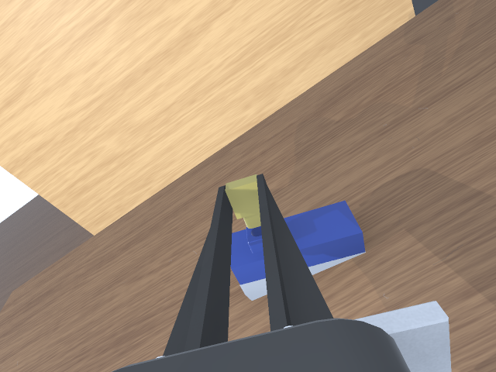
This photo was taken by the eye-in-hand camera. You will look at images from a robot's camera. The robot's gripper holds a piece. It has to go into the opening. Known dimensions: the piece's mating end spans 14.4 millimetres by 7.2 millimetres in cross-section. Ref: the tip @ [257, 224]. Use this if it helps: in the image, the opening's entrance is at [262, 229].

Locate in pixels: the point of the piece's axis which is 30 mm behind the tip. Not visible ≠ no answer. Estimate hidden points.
[242, 187]
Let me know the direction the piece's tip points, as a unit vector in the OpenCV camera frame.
[0.31, 0.84, 0.45]
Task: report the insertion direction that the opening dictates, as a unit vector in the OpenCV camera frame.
[0.32, 0.76, 0.57]
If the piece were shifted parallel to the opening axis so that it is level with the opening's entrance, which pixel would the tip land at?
[257, 226]
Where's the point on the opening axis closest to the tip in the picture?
[261, 227]
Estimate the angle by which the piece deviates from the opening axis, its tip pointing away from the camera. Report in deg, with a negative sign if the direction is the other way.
-8
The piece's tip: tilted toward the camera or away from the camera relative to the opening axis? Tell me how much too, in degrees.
toward, 8 degrees
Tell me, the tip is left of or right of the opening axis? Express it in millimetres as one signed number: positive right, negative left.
-2.1
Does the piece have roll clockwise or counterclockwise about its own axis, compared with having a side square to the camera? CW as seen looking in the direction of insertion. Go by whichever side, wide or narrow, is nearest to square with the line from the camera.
clockwise
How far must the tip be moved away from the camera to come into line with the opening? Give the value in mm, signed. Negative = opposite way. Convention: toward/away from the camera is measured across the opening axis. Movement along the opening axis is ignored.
-5.1
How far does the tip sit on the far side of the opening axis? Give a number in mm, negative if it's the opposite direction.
+5.1
